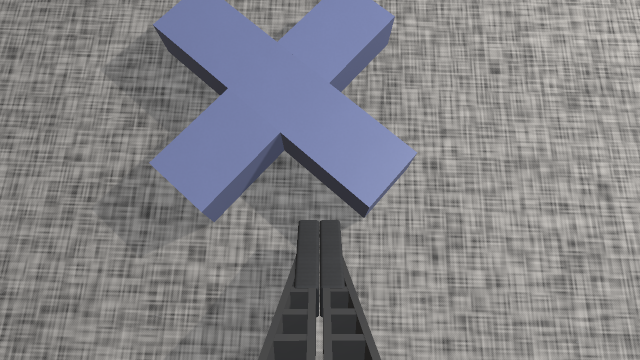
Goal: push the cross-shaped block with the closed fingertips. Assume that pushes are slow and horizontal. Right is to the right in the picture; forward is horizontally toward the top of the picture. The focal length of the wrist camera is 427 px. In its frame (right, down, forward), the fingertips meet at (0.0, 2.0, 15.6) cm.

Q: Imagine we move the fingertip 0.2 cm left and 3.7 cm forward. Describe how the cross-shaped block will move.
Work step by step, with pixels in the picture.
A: The push goes from (319, 234) to (313, 140).
In the picture, it goes mostly up.
The center of mass is at (280, 97).
The push's line passes right of the center of mass.
Pushing up, right of the center of mass, turns it counterclockwise.
Answer: It slides, and turns counterclockwise by about 15° (seen from above).
